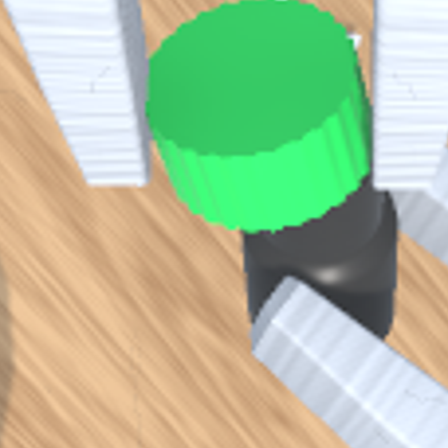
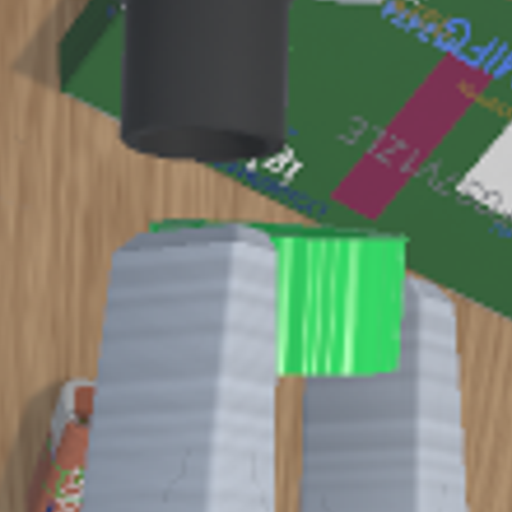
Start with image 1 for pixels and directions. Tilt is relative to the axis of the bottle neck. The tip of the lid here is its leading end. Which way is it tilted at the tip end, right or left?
right
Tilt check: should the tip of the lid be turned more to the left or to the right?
left
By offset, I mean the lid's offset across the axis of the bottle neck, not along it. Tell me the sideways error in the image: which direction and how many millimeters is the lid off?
Left, 5 mm
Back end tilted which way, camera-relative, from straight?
Away from the camera.
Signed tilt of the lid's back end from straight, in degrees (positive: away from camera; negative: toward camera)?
+10°
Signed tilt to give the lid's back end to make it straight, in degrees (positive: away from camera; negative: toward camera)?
-10°
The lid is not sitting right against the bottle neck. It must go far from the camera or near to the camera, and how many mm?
Far from the camera, by 5 mm.
